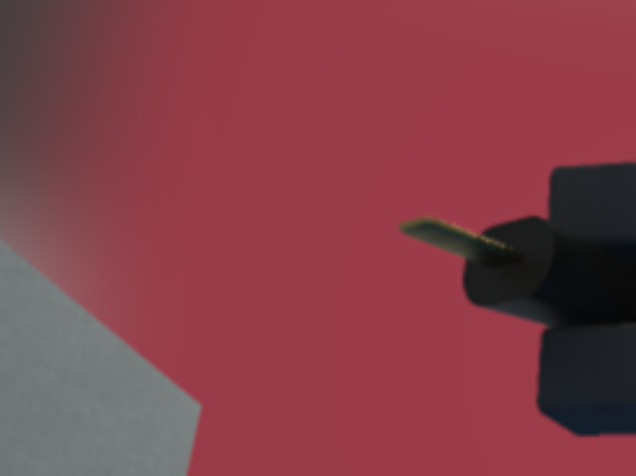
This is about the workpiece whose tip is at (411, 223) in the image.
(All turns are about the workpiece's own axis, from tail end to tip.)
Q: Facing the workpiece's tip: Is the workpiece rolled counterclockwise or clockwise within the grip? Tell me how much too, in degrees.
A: 0 degrees
